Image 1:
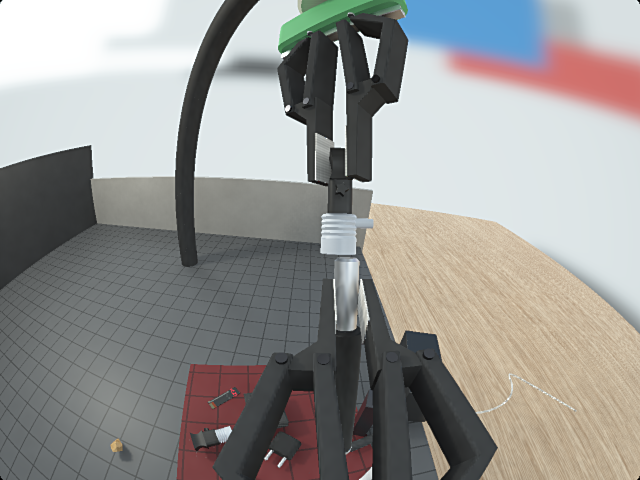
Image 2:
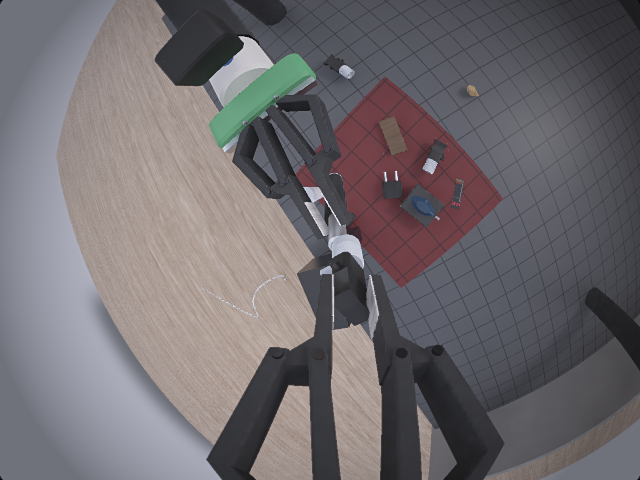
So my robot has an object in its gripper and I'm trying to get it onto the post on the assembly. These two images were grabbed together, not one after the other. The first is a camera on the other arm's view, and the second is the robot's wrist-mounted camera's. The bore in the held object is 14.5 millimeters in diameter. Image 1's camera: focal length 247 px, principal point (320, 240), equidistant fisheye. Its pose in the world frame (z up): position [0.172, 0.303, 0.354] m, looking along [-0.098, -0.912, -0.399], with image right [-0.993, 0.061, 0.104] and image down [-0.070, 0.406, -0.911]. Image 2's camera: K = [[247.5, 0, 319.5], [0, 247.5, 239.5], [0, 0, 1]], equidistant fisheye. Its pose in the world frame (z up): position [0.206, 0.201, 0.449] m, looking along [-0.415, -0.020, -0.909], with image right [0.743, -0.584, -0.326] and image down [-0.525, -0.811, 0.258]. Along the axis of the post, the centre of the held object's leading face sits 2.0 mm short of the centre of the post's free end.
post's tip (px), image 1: (346, 257)
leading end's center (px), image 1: (338, 253)
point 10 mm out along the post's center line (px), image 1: (347, 239)
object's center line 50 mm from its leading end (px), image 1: (339, 164)
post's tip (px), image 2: (338, 245)
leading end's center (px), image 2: (346, 246)
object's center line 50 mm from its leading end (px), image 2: (351, 301)
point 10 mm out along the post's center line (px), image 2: (338, 254)
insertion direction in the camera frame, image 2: [0.03, -0.52, 0.85]
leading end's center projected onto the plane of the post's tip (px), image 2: (345, 245)
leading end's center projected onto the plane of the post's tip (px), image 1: (338, 257)
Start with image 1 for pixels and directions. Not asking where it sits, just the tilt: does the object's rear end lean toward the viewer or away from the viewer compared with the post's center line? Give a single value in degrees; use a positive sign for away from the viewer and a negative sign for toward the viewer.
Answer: 1
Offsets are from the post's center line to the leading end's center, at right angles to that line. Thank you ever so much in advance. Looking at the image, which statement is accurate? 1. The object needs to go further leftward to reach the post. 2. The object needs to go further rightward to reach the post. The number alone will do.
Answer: 2
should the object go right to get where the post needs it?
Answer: yes
